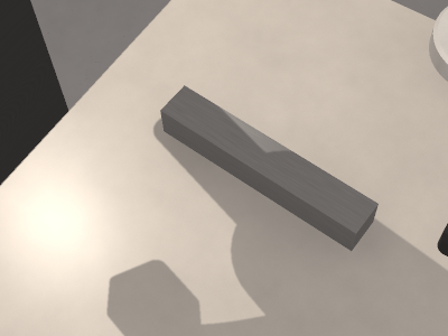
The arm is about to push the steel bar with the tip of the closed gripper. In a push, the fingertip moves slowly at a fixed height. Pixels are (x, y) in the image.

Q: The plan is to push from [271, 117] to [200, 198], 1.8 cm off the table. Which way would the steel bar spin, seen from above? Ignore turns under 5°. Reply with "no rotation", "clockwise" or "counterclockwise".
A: counterclockwise
